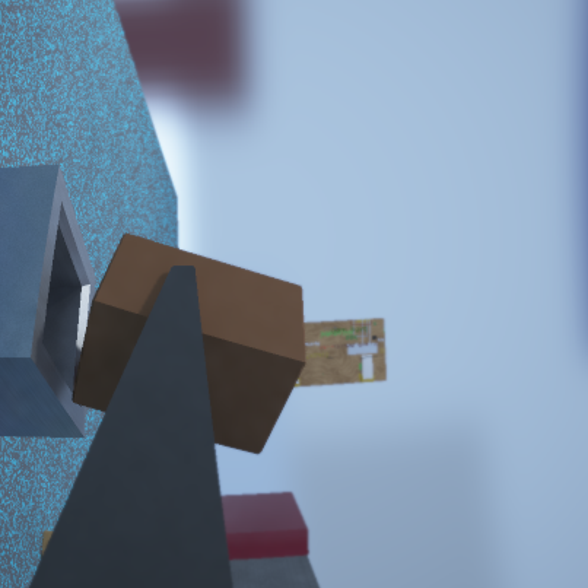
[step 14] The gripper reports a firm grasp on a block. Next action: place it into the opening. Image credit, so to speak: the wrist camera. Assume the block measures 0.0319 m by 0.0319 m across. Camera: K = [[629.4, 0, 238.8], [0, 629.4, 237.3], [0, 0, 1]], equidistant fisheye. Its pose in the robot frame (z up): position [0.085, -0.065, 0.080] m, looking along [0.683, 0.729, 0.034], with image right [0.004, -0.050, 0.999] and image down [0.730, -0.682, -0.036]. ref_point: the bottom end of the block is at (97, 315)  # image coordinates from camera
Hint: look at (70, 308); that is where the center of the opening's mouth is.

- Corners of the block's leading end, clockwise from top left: (123, 234), (101, 326), (71, 398), (92, 300)
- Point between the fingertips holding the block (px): (186, 329)
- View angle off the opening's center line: 76 deg
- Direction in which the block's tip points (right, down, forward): [-0.95, -0.29, -0.09]
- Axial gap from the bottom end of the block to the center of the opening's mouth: 8 mm
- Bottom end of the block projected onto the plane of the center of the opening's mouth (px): (65, 315)
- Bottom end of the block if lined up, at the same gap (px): (100, 308)
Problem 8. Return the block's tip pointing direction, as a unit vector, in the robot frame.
[-0.28, 0.18, -0.94]
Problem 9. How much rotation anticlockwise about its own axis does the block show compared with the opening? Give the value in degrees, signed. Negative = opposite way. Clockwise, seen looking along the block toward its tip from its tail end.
-26
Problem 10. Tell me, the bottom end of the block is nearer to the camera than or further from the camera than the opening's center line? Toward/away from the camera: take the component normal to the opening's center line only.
Nearer
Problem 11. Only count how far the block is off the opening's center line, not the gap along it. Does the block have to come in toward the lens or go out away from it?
out
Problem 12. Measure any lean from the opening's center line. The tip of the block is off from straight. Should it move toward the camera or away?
away
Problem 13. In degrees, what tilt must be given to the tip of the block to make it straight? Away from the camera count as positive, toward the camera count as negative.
+6°
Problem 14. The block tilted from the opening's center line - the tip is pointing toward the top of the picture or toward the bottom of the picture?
Up
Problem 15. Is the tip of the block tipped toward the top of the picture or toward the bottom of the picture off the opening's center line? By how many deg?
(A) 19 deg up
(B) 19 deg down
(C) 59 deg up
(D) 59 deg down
A
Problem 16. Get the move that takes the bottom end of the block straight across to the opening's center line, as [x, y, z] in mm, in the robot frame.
[2.8, 4.6, 0.0]
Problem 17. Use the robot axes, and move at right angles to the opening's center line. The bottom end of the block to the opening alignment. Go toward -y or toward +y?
+y
